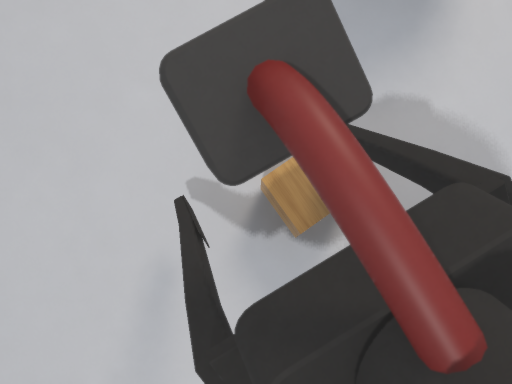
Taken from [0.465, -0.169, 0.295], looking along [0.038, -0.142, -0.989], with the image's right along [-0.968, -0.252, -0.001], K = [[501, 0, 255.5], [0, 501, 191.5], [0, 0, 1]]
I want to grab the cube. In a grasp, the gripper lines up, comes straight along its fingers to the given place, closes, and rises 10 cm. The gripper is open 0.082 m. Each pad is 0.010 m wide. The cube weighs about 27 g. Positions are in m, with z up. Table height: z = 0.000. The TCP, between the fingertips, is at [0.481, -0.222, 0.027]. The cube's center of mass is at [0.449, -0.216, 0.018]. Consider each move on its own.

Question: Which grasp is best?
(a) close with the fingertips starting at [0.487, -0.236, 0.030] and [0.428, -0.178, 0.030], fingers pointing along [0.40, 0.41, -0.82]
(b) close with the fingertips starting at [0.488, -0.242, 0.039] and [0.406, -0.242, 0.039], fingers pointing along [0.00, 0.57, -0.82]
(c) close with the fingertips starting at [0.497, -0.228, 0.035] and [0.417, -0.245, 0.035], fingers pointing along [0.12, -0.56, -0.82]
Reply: (a)

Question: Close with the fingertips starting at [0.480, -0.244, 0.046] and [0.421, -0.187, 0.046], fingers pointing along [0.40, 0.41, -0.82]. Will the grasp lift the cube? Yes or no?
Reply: No

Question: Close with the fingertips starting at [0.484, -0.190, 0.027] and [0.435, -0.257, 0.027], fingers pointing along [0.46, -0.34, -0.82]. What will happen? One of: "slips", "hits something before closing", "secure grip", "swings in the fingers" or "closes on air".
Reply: secure grip

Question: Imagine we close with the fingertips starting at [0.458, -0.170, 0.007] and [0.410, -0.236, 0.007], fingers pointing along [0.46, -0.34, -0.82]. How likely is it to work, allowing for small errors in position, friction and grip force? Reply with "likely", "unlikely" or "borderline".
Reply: borderline

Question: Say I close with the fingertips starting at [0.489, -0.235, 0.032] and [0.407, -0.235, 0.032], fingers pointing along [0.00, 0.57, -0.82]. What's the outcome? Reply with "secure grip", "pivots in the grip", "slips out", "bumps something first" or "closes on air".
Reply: slips out

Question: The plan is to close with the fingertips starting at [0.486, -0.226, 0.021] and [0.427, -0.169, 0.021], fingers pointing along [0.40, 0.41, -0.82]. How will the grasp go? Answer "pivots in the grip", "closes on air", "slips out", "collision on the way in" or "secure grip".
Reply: secure grip

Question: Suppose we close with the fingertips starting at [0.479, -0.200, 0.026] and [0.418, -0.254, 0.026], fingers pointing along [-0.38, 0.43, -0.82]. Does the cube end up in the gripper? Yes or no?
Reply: Yes

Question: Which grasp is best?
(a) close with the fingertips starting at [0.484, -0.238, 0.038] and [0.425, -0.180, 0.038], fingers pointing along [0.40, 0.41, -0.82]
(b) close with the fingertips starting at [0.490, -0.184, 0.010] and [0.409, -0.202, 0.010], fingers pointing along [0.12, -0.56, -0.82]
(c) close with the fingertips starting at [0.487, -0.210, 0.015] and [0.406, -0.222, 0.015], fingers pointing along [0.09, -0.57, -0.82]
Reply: (c)
